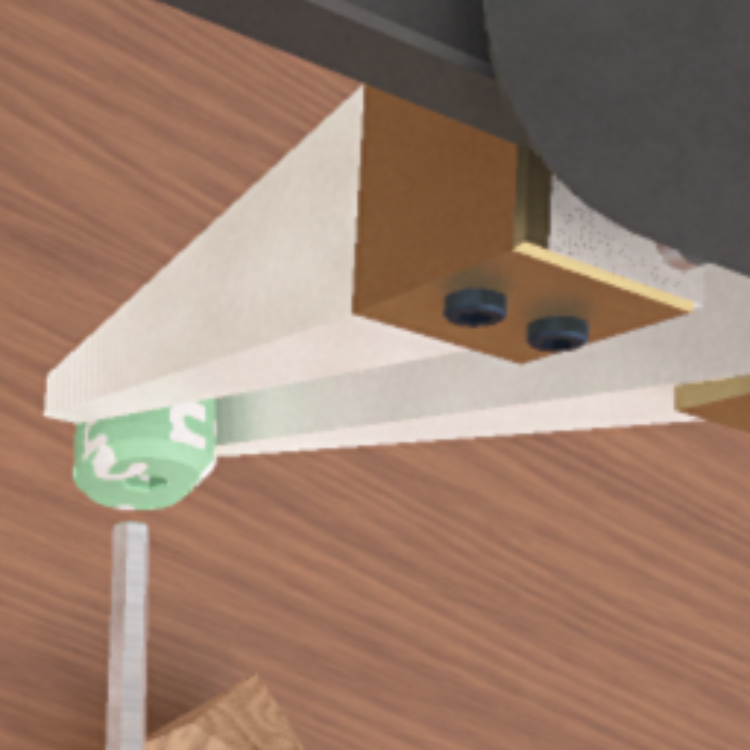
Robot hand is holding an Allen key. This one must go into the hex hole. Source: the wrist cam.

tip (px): (131, 526)
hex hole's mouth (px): (144, 483)
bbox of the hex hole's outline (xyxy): [124, 475, 164, 491]
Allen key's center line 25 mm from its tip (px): (125, 734)
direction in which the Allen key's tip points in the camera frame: [0.03, -0.96, 0.28]
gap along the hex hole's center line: 7.3 mm
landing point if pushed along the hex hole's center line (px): (133, 469)
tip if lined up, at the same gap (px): (142, 539)

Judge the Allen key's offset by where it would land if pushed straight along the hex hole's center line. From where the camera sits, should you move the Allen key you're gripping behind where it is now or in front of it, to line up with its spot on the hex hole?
Behind

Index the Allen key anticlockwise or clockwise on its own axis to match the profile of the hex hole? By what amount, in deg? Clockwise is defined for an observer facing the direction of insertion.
Can't tell exactly from this view: somewhere between 16° clockwise and 20° anticlockwise. I'd look again from closer, or from another side.
